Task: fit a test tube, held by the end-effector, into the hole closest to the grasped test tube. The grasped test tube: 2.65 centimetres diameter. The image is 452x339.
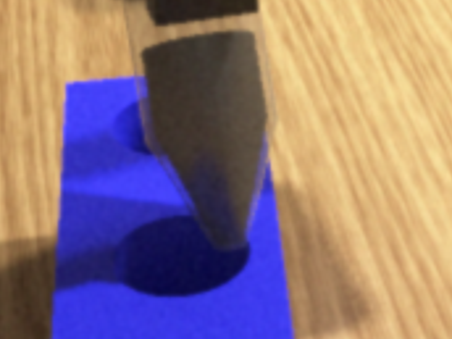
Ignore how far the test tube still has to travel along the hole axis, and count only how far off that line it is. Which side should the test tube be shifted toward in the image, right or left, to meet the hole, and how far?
Left, 10.0 mm

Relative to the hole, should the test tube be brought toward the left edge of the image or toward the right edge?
It should be brought toward the left edge.

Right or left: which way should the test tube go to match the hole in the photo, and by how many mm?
Left, 10.0 mm

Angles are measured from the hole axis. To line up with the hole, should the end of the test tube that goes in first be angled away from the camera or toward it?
away

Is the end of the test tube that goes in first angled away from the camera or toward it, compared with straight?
toward

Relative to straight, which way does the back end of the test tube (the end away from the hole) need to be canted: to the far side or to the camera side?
Camera side

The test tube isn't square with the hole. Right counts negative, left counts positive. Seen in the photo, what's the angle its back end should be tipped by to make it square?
-4°

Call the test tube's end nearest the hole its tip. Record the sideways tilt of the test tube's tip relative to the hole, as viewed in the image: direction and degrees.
Right, 4°

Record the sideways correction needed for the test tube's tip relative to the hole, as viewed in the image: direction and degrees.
Left, 4°
